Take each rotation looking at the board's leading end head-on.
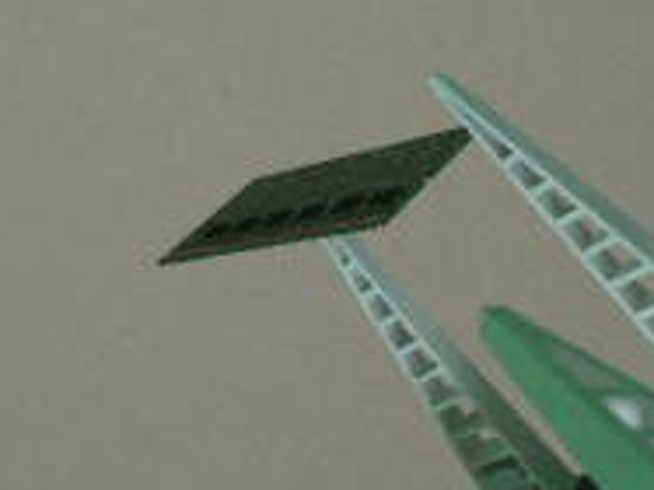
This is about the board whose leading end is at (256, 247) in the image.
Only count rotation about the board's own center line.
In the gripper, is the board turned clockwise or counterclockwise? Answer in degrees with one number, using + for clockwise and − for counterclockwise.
16.4
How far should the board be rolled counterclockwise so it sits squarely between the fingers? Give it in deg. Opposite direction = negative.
16.4
